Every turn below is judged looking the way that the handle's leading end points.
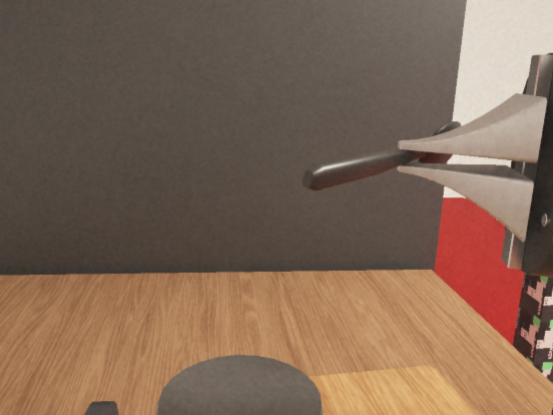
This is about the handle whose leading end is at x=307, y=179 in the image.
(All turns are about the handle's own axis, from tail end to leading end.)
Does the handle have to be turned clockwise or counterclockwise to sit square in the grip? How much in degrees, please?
Clockwise, 19 degrees
